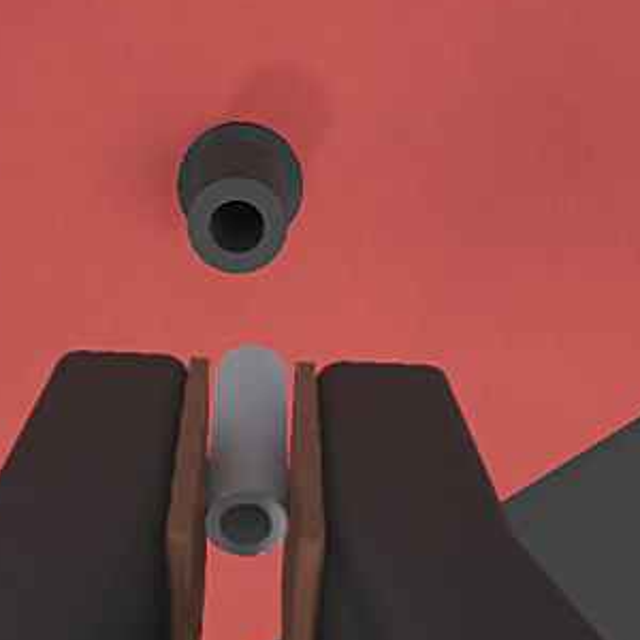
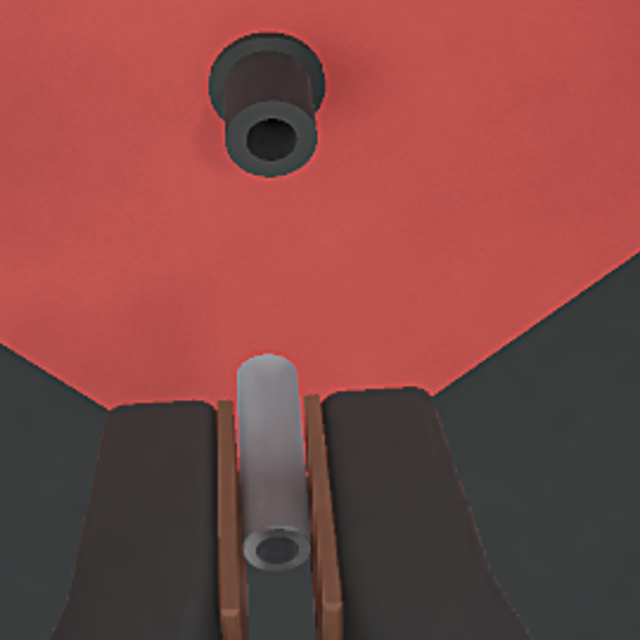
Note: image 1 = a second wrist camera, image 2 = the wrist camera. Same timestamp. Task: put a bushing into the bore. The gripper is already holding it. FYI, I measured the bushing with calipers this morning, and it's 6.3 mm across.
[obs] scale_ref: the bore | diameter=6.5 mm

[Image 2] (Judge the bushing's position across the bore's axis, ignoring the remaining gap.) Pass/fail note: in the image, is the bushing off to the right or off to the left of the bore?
Off to the left

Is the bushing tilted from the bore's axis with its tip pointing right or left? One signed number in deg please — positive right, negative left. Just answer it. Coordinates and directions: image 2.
0.0

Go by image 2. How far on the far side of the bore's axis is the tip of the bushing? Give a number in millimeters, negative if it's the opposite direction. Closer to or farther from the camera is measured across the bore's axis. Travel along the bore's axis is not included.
2.4

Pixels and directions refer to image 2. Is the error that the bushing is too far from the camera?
Yes
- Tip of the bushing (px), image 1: (251, 376)
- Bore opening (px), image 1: (237, 227)
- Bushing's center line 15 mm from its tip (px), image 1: (247, 473)
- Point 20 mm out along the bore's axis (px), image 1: (231, 303)
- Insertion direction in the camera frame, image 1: [0.03, -0.60, 0.80]
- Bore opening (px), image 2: (271, 140)
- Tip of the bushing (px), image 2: (266, 376)
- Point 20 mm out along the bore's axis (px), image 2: (279, 239)
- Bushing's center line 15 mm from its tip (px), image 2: (273, 492)
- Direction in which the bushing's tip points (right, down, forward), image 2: [-0.03, -0.58, 0.81]
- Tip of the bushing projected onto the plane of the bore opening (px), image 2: (253, 156)
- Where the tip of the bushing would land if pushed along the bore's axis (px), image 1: (258, 207)
